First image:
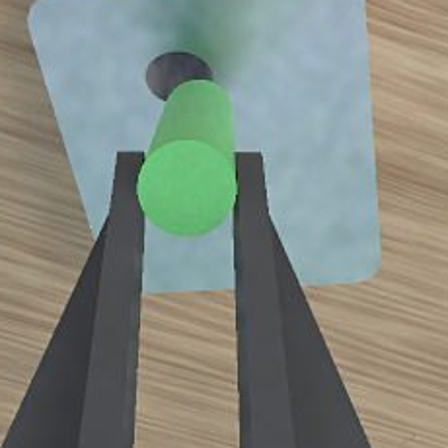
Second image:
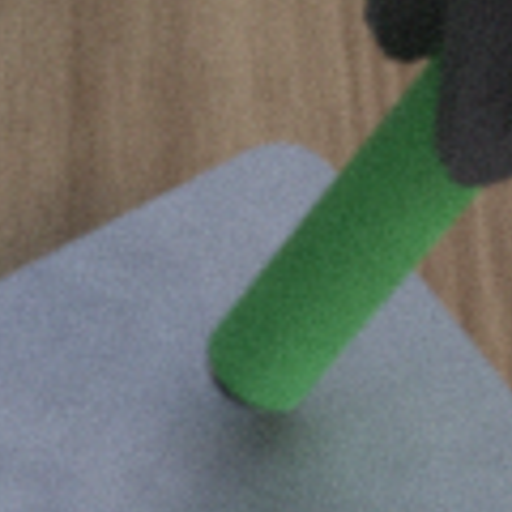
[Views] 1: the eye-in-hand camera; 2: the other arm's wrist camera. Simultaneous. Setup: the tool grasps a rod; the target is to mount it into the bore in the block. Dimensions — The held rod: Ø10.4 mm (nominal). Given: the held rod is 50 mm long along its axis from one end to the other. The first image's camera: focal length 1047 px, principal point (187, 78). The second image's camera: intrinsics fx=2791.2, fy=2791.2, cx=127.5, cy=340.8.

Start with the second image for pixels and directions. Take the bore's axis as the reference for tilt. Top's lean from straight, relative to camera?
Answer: 13° away from the camera.
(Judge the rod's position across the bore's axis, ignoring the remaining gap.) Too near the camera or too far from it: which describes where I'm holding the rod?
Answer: Too near the camera.
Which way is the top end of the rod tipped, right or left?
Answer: It's tipped right.
